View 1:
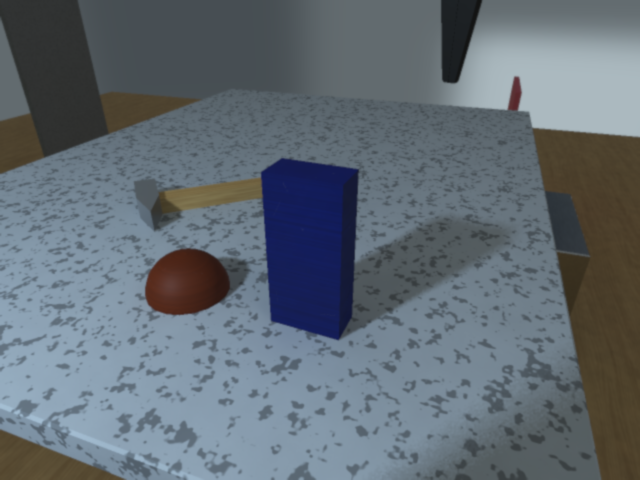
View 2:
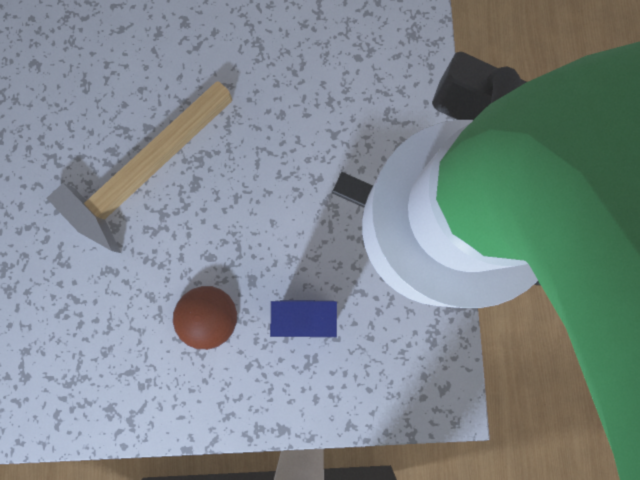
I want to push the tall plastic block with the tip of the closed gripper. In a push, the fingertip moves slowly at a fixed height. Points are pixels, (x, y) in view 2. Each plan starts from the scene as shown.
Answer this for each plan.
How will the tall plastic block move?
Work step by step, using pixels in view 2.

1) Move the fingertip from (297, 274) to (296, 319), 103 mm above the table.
Center of mass: (305, 316)
The push is 103 mm up, and the edge of the base is 17 mm past the center of mass.
Tipping takes table friction over about 0.2, and most tables have more.
Answer: It starts to tip over.

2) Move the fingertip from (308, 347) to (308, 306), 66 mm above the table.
Center of mass: (305, 316)
The push is 66 mm up, and the edge of the base is 16 mm past the center of mass.
Tipping takes table friction over about 0.2, and most tables have more.
Answer: It starts to tip over.
